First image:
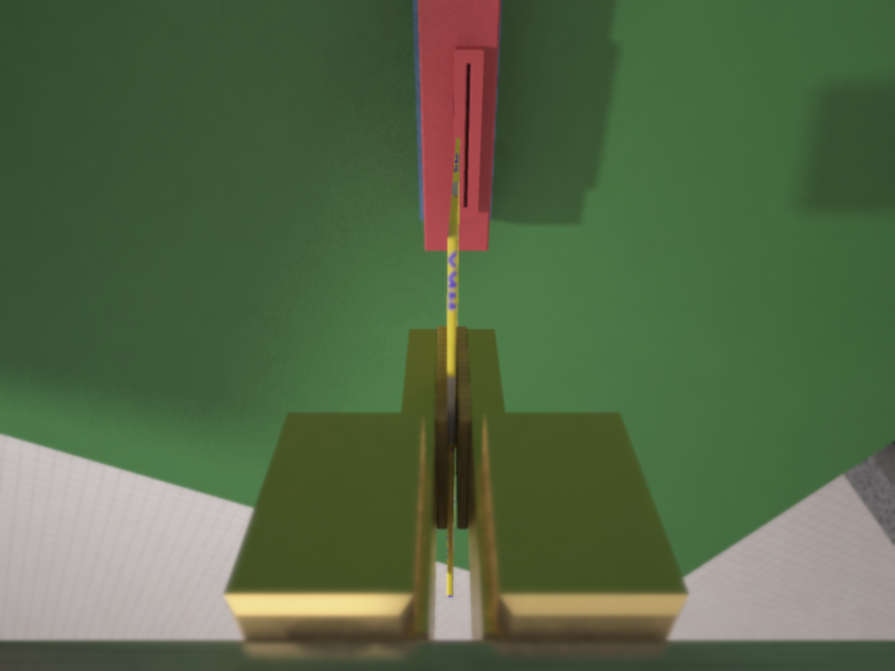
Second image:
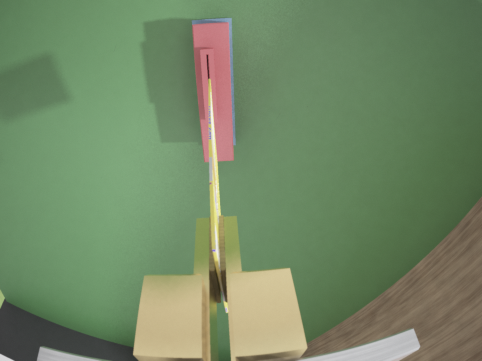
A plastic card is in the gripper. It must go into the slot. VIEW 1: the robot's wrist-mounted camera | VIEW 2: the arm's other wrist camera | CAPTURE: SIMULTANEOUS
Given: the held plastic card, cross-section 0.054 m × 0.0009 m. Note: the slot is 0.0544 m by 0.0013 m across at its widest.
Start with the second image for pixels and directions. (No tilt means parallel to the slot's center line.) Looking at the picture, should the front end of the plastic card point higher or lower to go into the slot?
lower
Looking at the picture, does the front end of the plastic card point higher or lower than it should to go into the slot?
higher
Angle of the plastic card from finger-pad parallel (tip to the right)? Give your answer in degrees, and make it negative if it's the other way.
-1.4
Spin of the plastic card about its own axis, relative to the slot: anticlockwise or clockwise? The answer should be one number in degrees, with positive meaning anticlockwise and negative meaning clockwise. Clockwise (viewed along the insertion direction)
0.0
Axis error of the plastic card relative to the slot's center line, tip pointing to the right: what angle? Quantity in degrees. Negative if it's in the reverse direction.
-1.6
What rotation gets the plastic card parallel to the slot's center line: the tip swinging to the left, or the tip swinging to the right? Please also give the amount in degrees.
1.6 degrees right
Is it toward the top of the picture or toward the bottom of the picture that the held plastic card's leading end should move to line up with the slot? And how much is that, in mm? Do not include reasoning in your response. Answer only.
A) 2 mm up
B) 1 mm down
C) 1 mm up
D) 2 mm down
B
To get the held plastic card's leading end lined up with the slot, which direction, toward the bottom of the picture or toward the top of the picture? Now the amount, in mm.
1 mm down
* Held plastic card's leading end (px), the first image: (456, 245)
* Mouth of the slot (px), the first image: (467, 141)
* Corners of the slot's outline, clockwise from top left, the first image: (467, 67), (470, 67), (467, 205), (464, 205)
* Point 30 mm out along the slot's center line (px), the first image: (469, 170)
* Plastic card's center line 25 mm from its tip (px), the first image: (456, 278)
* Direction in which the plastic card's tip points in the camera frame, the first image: [0.02, -0.44, 0.90]
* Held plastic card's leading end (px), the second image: (213, 125)
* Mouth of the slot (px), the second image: (209, 87)
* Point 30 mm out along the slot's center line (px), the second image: (207, 97)
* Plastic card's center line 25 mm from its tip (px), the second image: (214, 157)
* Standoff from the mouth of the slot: 83 mm
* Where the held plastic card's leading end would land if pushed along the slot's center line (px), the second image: (215, 86)
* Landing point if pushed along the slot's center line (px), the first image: (454, 142)
